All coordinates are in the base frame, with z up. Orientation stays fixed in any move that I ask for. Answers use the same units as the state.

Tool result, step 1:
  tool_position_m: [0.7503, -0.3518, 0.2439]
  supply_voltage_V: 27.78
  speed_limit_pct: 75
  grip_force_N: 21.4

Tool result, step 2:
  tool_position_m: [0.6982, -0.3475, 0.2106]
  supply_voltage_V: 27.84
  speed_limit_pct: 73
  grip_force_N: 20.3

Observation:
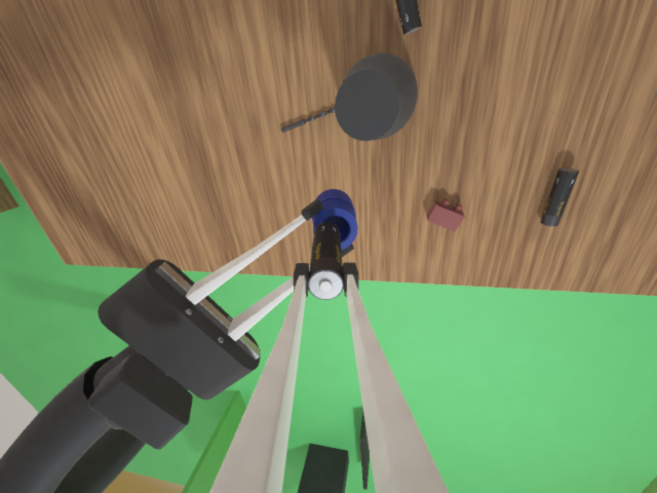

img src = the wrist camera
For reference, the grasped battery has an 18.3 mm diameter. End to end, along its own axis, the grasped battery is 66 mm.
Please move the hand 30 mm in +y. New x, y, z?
[0.6982, -0.3175, 0.2106]
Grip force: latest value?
20.3 N
